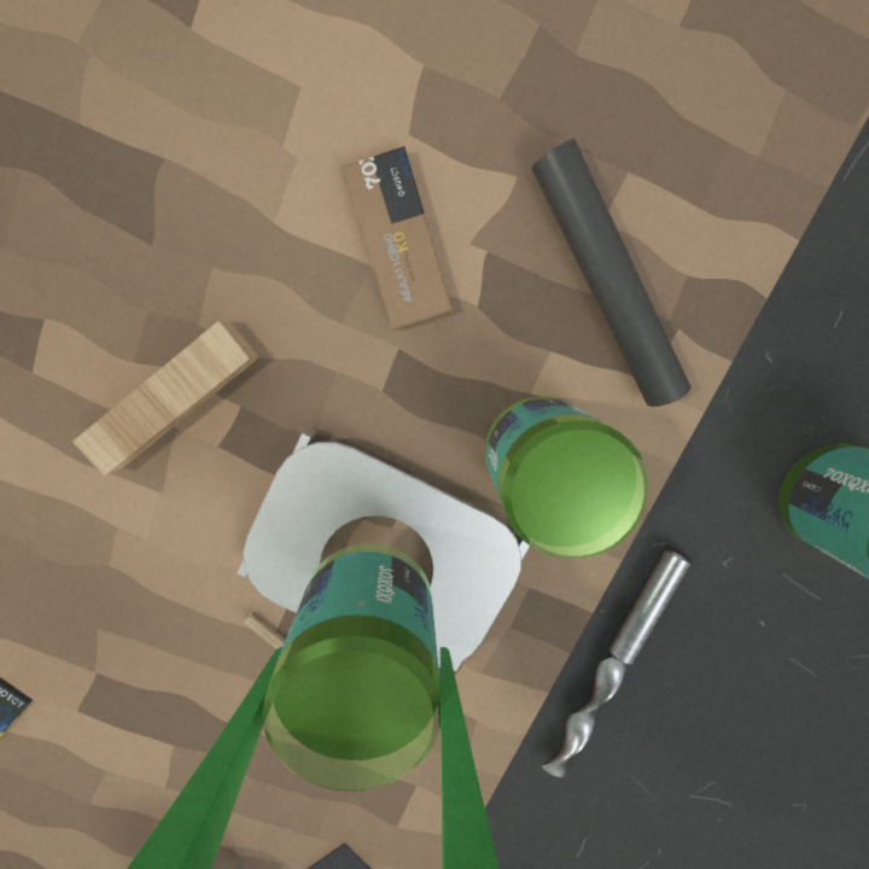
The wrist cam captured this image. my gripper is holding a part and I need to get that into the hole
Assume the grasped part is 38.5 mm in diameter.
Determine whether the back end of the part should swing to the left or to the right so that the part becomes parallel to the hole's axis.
Left
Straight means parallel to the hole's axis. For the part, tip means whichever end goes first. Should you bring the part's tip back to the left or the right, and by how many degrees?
The right, 3°
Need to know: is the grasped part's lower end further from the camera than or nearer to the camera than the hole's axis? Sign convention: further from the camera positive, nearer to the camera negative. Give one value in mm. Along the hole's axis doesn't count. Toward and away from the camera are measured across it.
-0.6
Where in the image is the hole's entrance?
(376, 569)
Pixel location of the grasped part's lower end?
(369, 598)
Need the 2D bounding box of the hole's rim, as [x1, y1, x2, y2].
[319, 516, 433, 620]
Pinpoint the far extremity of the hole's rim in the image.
(364, 619)
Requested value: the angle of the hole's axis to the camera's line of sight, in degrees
29°
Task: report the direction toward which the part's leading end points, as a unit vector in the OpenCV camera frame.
[-0.06, -0.20, 0.98]
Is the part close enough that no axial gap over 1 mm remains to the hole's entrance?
No
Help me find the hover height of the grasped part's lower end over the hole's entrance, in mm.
19.5 mm
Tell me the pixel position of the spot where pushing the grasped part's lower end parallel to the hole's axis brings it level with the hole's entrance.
(376, 567)
